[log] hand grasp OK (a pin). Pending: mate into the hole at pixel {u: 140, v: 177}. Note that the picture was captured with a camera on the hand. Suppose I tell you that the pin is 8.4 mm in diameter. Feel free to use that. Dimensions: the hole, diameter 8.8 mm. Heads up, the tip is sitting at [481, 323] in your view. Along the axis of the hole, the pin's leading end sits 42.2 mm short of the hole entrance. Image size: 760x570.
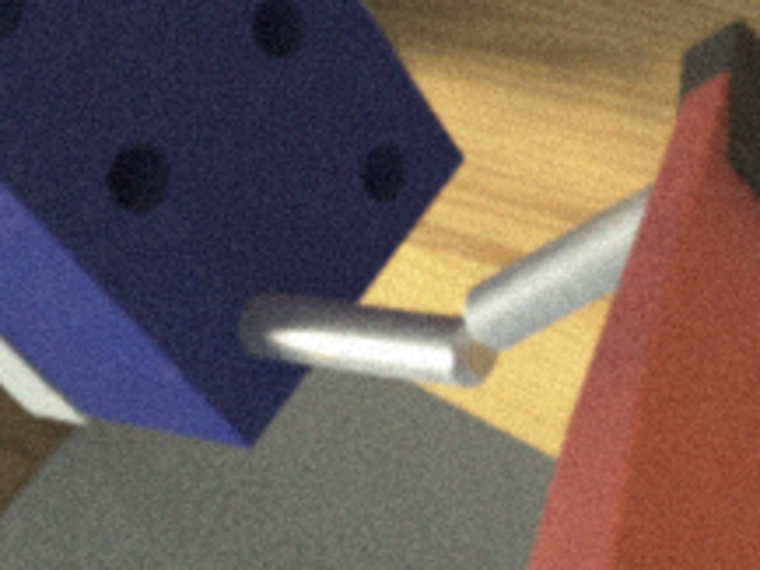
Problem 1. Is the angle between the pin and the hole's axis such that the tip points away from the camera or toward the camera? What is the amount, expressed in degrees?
toward, 5 deg
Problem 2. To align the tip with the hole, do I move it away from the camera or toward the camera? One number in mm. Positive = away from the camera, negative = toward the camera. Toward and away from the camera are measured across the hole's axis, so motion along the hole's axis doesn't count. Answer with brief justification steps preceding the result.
Tip at [481, 323], hole at [140, 177]
Gap along the axis ≈ 42.2 mm
Pushed straight in, it lands at [242, 293]
Its miss has a component of 119.9 px away from the camera
Scale that way ≈ 6.73 px/mm
Offset = 119.9 / 6.73 = 17.8 mm
Final answer: -17.8
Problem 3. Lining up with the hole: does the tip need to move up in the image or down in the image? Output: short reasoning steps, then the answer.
Tip at [481, 323], hole at [140, 177]
Gap along the axis ≈ 42.2 mm
Pushed straight in, it lands at [242, 293]
Its miss has a component of 106.4 px down in the image
Scale that way ≈ 7.97 px/mm
Offset = 106.4 / 7.97 = 13.4 mm
Final answer: up
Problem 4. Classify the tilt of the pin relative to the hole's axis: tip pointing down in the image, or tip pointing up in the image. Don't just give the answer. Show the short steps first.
Tip at [481, 323]
20 mm back along its center line: [615, 246]
If it were straight, that would be at [617, 339]
The difference has a component of 92.4 px up in the image
At about 9.17 px/mm, that's 92.4 / 9.17 = 10.1 mm
Its tail end leans asin(10.1 / 20) = 30° that way, so its tip points down in the image
Final answer: down
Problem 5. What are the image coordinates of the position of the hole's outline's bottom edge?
[134, 212]
